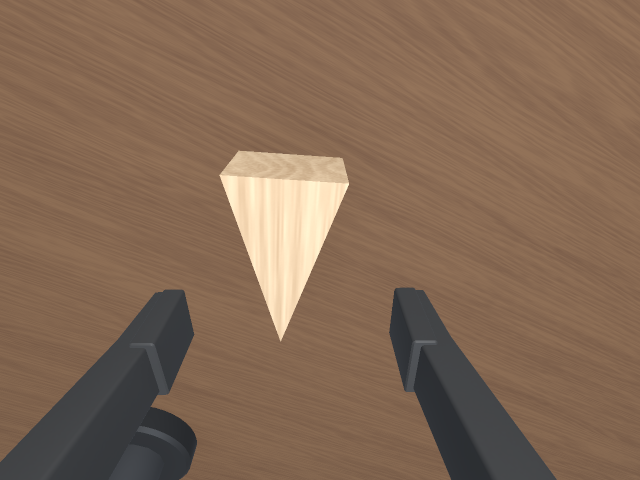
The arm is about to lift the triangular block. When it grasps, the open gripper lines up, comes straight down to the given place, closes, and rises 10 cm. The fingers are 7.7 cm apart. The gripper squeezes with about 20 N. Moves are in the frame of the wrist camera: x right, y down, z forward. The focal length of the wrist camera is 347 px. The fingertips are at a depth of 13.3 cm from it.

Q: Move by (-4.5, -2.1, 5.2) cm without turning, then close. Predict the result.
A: A finger hits the triangular block on the way in.

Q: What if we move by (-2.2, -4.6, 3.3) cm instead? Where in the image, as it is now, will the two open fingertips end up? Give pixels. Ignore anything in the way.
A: (168, 201) and (330, 200)

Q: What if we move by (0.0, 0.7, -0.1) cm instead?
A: (189, 330) and (391, 328)

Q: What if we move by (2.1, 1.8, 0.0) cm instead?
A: (245, 359) and (446, 357)

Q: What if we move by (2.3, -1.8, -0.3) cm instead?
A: (247, 265) and (453, 264)

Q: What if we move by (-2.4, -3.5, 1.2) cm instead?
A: (143, 223) and (328, 222)

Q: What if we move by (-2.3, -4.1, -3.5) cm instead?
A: (62, 192) and (336, 191)

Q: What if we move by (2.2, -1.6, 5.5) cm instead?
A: (268, 262) and (410, 261)

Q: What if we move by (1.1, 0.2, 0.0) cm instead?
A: (218, 317) and (419, 315)
